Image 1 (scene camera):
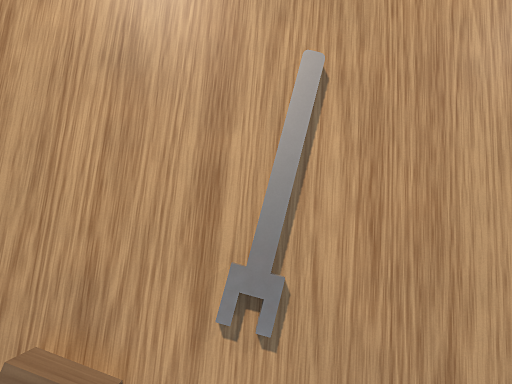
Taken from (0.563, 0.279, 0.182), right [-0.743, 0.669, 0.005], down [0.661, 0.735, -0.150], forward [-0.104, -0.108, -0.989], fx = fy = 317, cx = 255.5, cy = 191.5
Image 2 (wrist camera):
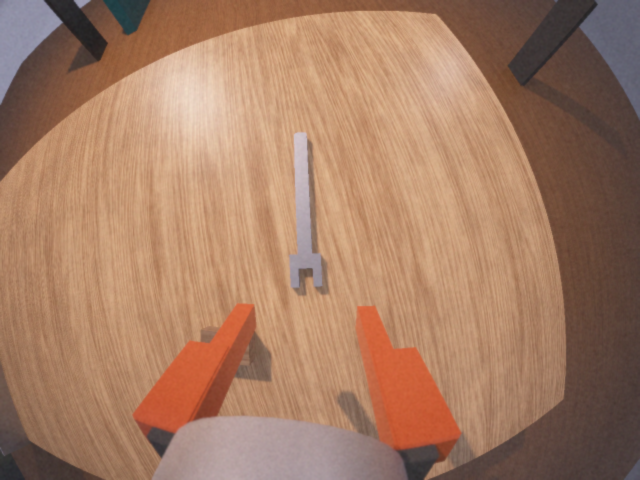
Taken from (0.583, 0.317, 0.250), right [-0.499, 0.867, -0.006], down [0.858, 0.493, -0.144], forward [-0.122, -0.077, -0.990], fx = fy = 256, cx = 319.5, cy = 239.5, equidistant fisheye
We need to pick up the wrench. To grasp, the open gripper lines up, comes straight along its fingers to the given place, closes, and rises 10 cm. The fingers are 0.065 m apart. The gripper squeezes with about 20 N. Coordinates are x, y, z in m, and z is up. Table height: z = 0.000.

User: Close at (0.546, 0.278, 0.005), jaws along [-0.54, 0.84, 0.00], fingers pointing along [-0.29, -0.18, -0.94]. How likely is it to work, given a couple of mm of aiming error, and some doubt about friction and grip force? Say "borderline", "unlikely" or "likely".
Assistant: likely
